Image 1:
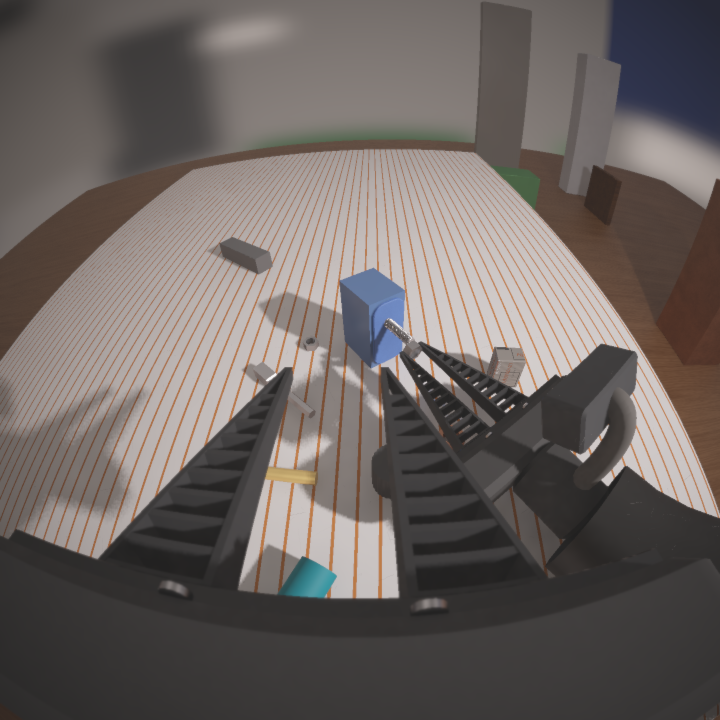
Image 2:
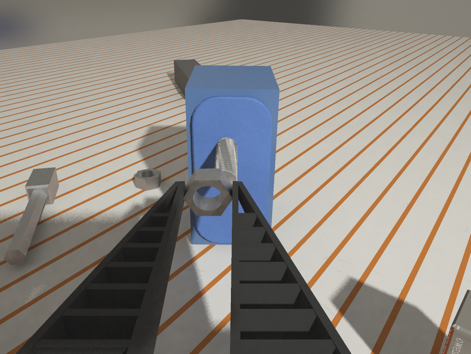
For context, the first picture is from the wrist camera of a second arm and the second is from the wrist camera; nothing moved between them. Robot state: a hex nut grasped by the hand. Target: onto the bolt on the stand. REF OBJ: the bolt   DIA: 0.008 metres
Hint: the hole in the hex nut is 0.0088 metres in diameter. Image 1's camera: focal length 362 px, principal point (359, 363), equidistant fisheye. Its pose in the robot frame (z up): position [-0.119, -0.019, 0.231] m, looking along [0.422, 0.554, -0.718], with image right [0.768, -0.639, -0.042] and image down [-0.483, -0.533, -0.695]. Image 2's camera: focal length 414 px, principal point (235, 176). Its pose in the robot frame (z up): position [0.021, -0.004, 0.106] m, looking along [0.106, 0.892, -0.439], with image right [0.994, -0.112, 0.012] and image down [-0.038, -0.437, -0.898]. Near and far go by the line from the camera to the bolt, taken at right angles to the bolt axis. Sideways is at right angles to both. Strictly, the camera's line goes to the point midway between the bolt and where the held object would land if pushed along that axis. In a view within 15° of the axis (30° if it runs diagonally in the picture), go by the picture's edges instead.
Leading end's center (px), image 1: (409, 347)
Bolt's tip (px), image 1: (411, 342)
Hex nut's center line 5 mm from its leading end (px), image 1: (413, 352)
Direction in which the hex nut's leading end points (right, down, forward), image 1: [-0.56, -0.65, 0.51]
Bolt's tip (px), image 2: (224, 181)
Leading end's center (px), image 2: (209, 185)
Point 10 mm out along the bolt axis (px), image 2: (224, 196)
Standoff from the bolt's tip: 3.9 mm
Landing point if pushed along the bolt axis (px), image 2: (209, 180)
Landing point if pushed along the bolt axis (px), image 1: (406, 344)
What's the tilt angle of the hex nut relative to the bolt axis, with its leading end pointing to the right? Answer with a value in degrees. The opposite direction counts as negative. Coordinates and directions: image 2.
-1
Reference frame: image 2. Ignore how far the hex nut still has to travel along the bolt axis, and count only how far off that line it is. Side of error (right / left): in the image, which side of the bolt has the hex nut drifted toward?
Left
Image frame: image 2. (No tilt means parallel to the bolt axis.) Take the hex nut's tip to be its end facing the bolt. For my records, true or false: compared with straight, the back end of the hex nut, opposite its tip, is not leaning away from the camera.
False
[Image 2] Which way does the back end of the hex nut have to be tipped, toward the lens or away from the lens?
Toward the lens
